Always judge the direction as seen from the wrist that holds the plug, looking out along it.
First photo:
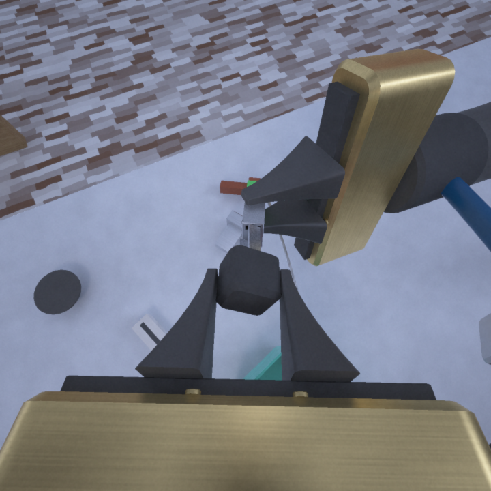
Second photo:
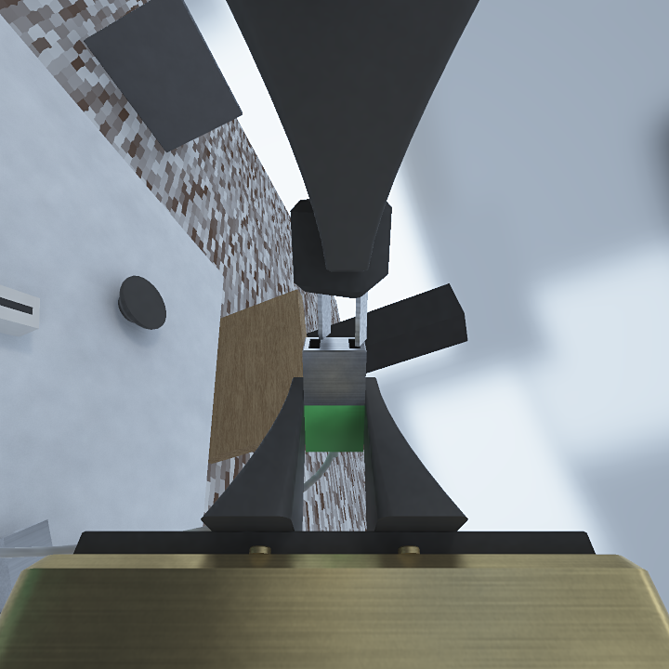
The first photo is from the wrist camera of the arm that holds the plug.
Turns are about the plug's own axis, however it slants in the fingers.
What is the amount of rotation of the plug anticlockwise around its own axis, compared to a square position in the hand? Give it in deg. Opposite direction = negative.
-25
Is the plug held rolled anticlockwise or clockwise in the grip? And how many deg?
25 degrees clockwise
